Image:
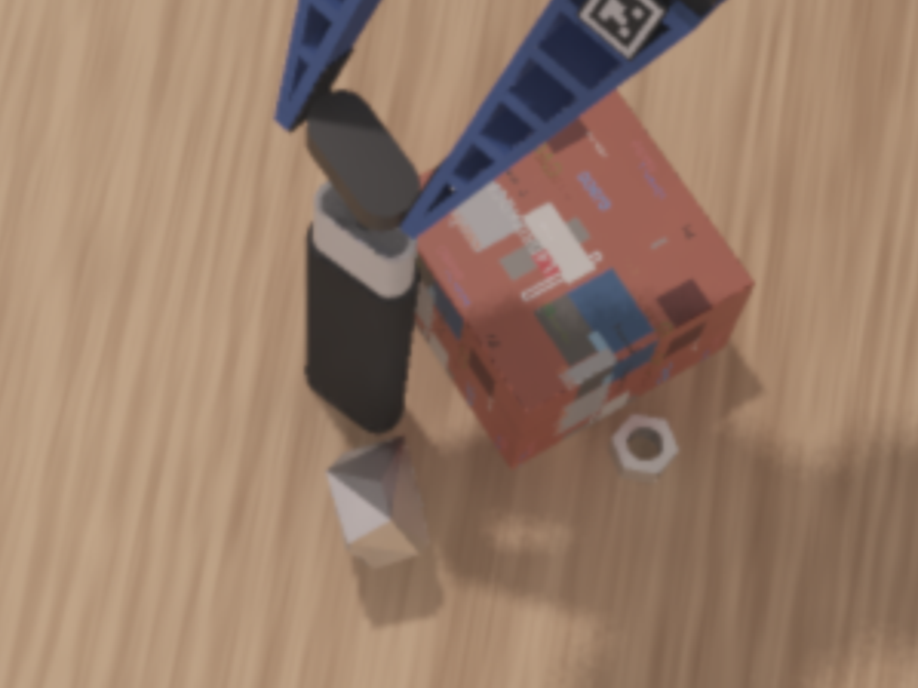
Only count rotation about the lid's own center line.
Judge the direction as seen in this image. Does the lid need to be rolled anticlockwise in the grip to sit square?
Yes
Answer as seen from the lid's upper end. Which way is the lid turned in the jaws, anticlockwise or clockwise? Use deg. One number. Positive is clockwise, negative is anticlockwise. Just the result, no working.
13
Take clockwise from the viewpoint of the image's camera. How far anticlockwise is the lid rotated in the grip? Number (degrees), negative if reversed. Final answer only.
-13
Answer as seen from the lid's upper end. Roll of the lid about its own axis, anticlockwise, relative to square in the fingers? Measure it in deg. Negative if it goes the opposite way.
-13
